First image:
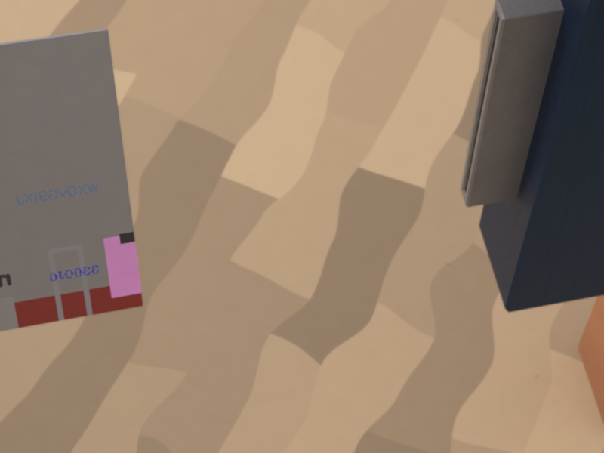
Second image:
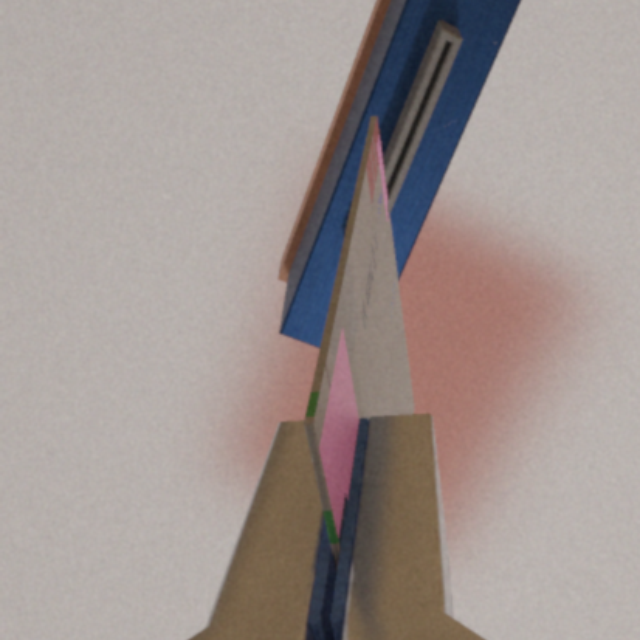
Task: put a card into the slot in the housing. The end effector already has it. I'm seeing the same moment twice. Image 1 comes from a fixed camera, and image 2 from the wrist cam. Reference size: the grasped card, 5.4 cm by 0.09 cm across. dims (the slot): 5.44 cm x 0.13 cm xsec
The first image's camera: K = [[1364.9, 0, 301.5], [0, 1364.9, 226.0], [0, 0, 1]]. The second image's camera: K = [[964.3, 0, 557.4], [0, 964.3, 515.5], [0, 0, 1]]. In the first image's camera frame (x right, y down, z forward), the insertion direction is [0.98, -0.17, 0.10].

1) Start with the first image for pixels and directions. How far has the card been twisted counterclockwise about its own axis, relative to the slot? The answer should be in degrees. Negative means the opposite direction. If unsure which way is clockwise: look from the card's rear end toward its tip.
29

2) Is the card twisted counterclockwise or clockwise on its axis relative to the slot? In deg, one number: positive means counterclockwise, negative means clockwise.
29

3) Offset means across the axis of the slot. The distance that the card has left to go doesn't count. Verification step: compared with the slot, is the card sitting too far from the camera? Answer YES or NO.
NO

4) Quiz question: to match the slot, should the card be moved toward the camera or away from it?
Away from it

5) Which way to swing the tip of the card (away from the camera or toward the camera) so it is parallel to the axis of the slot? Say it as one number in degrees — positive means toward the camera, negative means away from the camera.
5

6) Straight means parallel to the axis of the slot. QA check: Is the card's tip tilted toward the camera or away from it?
The tip is tilted 5° away from the camera.

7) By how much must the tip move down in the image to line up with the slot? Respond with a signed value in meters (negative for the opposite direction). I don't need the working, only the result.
-0.0006

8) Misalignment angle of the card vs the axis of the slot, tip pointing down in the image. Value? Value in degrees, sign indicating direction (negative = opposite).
0
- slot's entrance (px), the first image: x=479, y=112
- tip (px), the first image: x=126, y=174
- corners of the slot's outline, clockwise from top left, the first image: x=495, y=16, x=497, y=22, x=465, y=193, x=463, y=188
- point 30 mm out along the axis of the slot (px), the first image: x=316, y=139
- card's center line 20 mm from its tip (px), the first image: x=10, y=193
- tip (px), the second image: x=395, y=275
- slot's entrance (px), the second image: x=400, y=159
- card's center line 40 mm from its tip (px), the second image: x=380, y=399
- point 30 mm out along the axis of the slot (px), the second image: x=405, y=204
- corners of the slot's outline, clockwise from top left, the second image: x=444, y=45, x=450, y=47, x=362, y=261, x=356, y=259
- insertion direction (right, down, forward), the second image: [-0.16, -0.59, 0.79]
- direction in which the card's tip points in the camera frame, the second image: [-0.08, -0.64, 0.77]
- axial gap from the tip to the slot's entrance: 0.0641 m
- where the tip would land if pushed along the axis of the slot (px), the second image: x=388, y=164
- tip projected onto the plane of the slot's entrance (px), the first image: x=483, y=115
